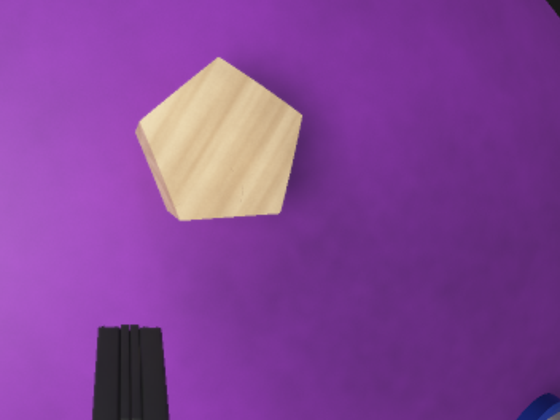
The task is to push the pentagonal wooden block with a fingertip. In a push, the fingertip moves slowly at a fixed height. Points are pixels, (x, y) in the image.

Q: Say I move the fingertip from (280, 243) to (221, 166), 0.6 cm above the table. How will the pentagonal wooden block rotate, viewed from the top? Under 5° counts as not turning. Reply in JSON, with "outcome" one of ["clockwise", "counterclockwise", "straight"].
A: {"outcome": "straight"}
